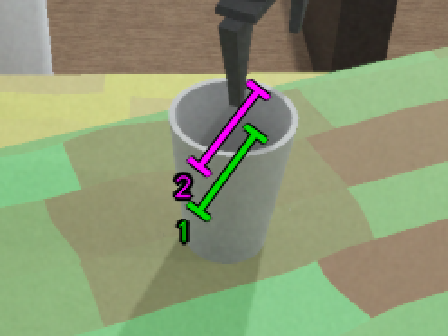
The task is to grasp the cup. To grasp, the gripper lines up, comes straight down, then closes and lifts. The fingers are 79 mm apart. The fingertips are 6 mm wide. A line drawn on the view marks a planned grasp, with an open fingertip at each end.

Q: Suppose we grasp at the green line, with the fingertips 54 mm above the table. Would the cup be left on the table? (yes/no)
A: no
